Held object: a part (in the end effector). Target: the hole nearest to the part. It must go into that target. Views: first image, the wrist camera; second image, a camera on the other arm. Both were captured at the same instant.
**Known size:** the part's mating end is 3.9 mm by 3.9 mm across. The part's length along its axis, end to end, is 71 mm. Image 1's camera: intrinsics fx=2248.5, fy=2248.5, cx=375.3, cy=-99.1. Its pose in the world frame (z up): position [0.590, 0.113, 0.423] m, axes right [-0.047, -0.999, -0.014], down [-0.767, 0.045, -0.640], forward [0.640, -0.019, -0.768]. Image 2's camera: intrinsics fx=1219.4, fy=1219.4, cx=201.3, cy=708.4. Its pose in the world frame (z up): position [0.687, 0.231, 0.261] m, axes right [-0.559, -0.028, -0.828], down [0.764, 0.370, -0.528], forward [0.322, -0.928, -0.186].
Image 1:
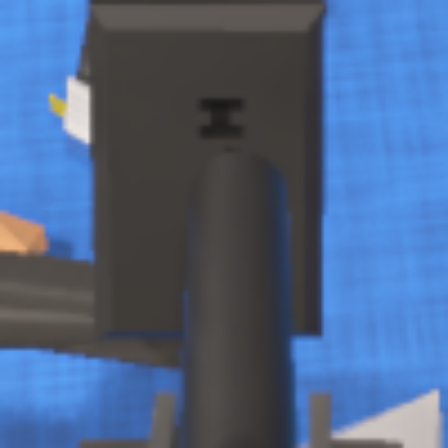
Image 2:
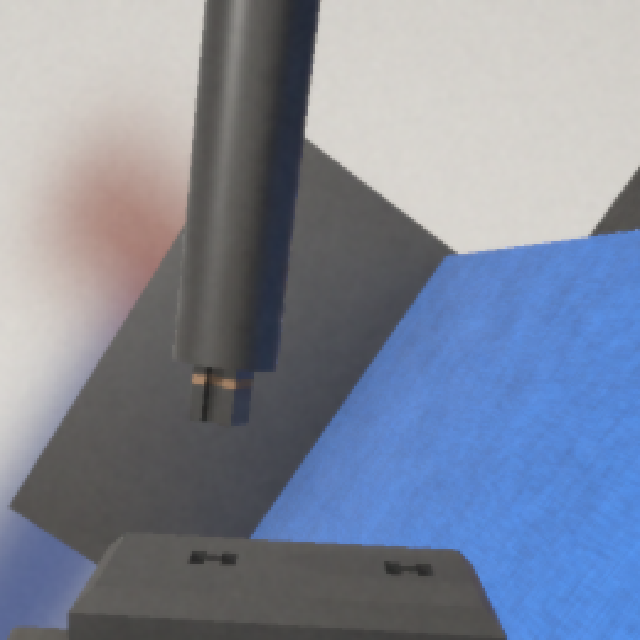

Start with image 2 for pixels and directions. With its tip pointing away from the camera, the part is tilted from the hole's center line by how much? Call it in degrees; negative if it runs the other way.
-1

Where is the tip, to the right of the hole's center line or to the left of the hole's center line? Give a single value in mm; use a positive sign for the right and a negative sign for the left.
0.0

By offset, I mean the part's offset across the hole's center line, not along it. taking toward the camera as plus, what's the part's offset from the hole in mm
-1.9 mm

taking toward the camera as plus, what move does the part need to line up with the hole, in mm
+1.9 mm

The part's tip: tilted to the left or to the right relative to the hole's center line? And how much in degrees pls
left, 4°

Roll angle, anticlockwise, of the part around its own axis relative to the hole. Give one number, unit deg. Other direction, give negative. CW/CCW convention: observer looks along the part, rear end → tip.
-20
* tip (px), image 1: [237, 169]
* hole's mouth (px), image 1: [221, 118]
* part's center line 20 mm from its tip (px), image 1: [238, 288]
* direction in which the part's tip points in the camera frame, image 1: [-0.06, -0.37, 0.93]
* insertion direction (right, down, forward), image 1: [-0.03, -0.31, 0.95]
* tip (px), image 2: [218, 422]
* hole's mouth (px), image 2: [213, 558]
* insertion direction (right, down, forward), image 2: [-0.03, 0.93, 0.37]
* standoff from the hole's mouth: 11.7 mm
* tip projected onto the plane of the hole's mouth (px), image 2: [213, 552]
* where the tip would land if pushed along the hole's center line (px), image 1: [240, 117]

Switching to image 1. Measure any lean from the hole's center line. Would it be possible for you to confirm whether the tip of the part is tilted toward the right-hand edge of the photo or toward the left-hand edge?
It is tilted toward the left-hand edge.

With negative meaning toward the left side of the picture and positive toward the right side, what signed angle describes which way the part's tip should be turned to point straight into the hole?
+2°

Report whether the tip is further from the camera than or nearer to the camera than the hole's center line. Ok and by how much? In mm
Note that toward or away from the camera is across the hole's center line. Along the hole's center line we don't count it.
nearer, 0.2 mm
